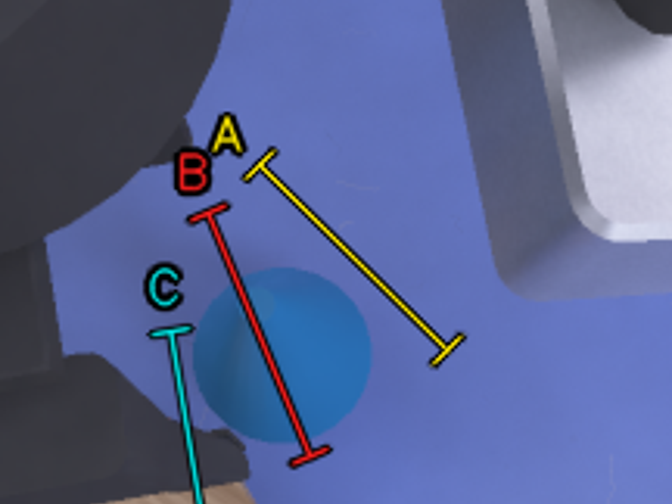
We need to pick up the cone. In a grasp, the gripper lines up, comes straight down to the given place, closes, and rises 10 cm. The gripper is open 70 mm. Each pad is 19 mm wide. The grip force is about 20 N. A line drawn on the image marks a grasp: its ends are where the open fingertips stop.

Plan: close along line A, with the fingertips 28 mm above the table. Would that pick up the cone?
No
